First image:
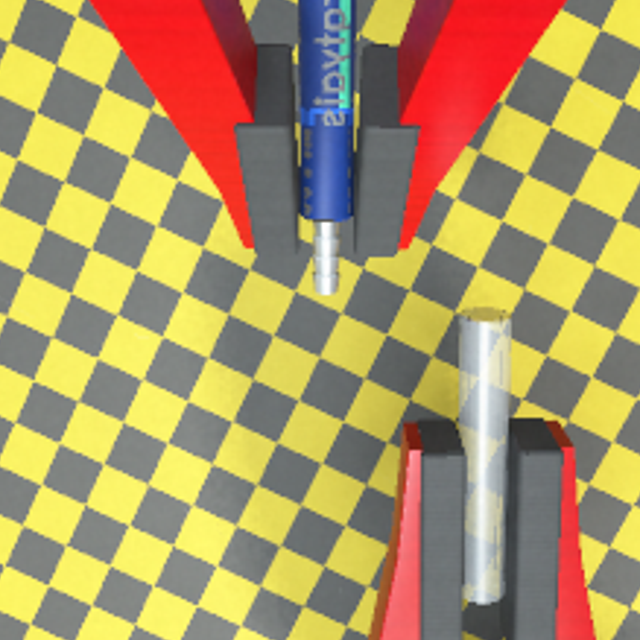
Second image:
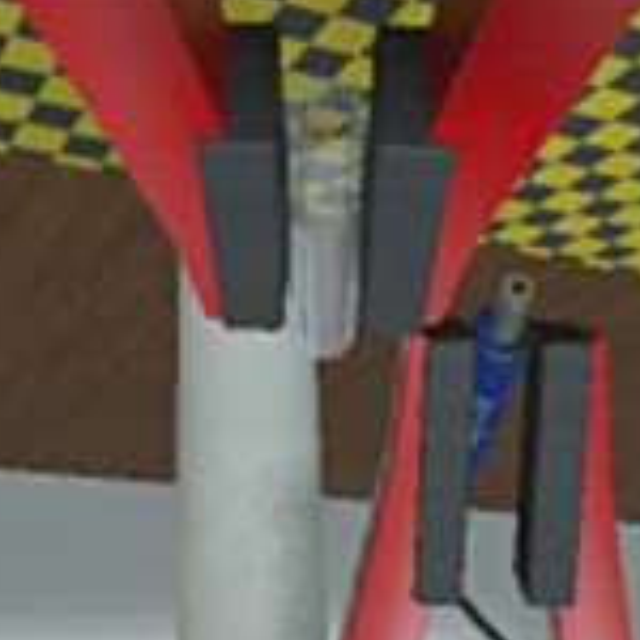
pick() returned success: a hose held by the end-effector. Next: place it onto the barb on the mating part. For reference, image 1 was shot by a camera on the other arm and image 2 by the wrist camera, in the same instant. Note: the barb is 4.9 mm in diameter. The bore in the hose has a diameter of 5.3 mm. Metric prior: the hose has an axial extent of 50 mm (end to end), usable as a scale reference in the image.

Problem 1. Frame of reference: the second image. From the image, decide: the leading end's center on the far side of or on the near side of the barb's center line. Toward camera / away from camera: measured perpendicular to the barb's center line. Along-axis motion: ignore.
near side

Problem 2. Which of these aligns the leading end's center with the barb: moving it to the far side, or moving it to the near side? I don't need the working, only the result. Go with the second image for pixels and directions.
far side

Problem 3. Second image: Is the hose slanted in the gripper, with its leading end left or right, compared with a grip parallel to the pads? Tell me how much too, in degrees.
0 degrees

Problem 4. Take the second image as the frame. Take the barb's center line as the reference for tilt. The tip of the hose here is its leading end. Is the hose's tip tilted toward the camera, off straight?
No.

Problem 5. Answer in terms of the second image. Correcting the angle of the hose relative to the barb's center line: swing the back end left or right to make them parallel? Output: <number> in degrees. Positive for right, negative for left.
1
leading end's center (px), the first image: (485, 313)
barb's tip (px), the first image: (326, 291)
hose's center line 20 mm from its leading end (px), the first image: (483, 428)
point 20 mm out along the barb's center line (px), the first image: (325, 400)
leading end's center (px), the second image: (322, 330)
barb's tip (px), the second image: (518, 286)
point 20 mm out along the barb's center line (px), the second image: (545, 209)
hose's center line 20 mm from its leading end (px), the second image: (323, 259)
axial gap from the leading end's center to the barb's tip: 1.3 mm
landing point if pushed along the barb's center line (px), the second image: (322, 334)
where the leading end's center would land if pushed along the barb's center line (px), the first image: (486, 306)
